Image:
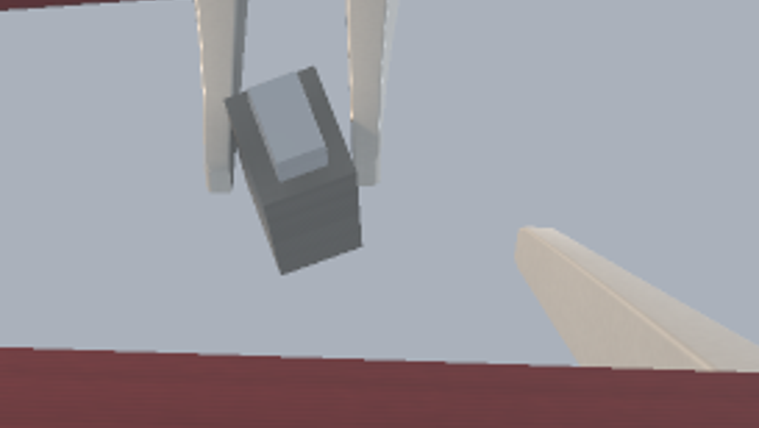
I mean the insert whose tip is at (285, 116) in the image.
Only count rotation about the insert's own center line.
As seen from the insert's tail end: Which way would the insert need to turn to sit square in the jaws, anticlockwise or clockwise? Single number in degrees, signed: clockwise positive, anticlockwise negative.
-18
